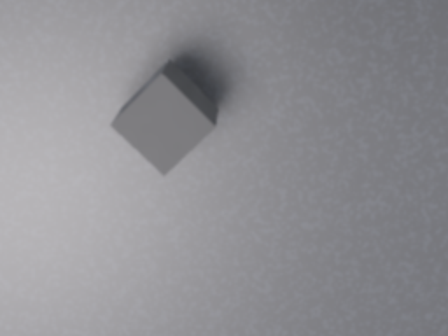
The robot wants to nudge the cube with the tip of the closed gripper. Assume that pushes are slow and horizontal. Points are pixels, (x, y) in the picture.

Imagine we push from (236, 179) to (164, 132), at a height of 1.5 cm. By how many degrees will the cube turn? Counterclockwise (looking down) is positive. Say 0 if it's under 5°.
-29

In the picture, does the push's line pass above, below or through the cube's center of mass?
Below it

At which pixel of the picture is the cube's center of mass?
(166, 116)
